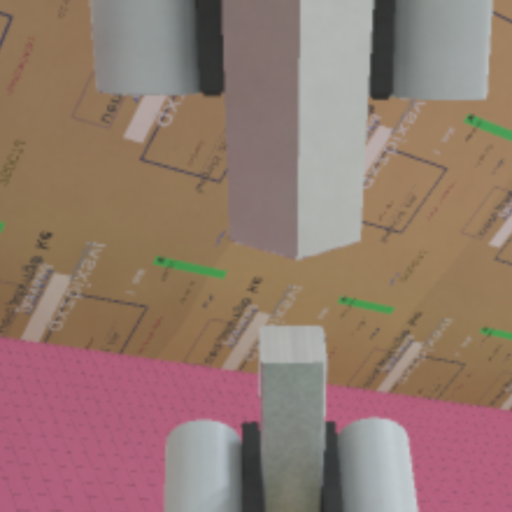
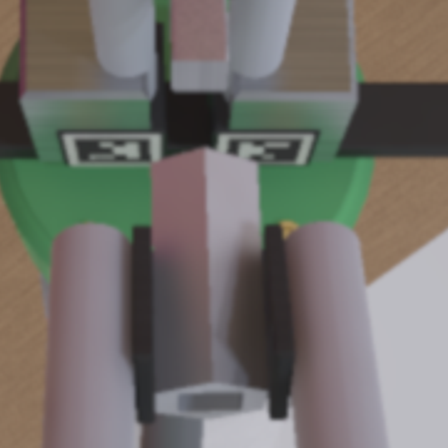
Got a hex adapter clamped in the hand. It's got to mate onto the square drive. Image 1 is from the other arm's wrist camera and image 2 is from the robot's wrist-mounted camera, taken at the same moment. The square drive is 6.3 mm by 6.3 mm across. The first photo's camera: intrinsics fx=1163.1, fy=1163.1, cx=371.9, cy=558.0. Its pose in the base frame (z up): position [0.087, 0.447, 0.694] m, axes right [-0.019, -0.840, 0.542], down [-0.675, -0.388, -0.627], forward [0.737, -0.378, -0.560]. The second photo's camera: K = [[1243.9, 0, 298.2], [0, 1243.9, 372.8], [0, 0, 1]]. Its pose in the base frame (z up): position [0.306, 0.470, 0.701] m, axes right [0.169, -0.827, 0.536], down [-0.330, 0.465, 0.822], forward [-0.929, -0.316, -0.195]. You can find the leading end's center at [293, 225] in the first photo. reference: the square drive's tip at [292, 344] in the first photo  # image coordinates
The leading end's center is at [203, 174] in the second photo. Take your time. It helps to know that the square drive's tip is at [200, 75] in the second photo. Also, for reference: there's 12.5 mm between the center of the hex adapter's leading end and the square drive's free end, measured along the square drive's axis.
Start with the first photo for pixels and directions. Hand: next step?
It's lined up and straight, so push it straight on.
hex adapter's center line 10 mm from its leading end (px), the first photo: [294, 115]
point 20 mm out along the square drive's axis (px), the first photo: [294, 144]
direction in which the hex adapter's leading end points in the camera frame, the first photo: [-0.05, 0.72, 0.69]
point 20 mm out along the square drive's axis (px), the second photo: [205, 236]
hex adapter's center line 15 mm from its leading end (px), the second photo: [207, 301]
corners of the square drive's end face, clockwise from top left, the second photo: [172, 60], [229, 60], [227, 90], [172, 90]
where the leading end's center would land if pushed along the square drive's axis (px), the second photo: [200, 75]
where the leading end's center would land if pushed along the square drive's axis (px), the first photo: [292, 344]

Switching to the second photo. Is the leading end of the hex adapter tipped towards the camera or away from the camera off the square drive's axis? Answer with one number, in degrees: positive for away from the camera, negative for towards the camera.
0
